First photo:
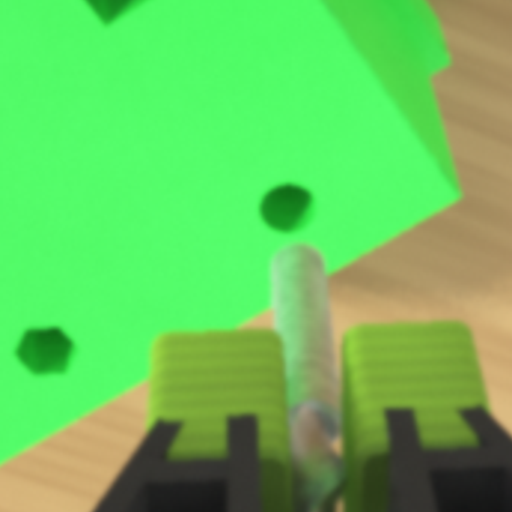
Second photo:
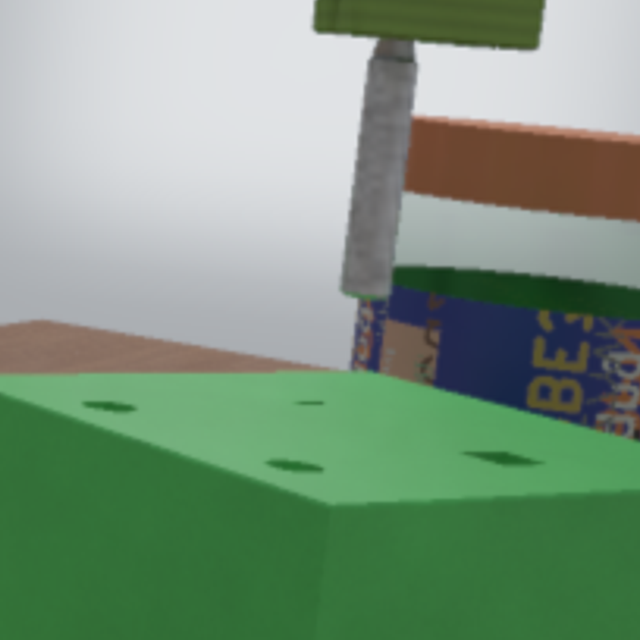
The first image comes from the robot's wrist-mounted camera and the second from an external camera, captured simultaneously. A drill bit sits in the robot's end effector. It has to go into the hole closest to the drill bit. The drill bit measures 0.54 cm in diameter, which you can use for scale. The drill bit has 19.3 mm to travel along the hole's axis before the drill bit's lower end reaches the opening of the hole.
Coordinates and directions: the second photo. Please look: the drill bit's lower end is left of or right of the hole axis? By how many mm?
right, 5 mm
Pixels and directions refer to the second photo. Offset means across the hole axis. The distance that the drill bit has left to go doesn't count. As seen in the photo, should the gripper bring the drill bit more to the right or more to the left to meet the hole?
It should bring it more to the left.
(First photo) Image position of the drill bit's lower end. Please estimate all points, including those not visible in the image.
[298, 262]
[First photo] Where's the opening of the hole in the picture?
[288, 208]
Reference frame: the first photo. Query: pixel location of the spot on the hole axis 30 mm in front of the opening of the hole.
[300, 371]
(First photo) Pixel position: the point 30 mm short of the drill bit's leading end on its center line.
[314, 462]
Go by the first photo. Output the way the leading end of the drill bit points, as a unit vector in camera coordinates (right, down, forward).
[-0.07, -0.46, 0.89]
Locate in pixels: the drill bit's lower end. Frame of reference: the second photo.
[364, 297]
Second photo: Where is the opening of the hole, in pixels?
[294, 466]
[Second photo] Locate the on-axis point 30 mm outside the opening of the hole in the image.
[327, 193]
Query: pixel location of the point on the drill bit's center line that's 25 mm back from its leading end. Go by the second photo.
[392, 64]
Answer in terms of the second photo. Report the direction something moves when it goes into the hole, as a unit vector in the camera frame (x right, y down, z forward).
[-0.09, 0.99, 0.14]
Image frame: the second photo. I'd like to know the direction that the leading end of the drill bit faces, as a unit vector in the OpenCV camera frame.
[-0.09, 0.99, 0.14]
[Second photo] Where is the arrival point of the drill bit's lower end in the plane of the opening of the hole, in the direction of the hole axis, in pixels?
[342, 471]
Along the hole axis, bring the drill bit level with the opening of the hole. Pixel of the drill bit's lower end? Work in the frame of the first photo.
[290, 167]
